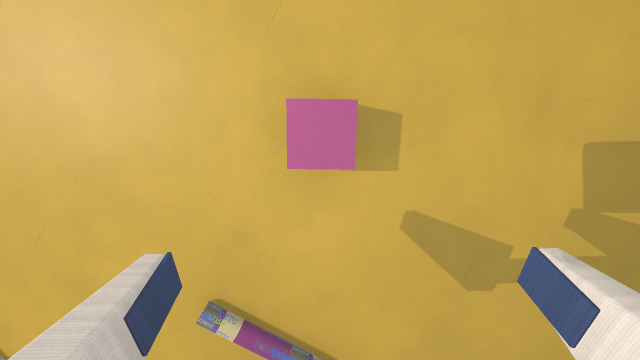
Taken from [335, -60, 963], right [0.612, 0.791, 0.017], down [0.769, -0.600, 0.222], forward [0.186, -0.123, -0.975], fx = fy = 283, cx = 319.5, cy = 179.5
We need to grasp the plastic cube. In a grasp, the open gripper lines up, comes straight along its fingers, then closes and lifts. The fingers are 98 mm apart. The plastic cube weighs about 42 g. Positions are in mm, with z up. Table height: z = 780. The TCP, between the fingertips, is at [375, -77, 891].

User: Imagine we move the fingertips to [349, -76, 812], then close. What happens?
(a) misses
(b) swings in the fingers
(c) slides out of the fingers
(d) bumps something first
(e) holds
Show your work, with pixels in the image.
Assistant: Open fingertips: [214, 156] and [397, 154]
Their height above the table: 32 mm
Way in: clear.
The fingers overlap it by 5 mm from their tips.
Width at the pads: 36 mm
Once gripped, the pads press on it head-on.
Weight: about 42 g
Center of mass: [320, 132]
The pads can hold that.
Answer: e

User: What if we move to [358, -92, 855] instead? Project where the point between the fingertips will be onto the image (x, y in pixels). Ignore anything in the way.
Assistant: [284, 211]

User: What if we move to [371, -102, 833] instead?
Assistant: [291, 229]
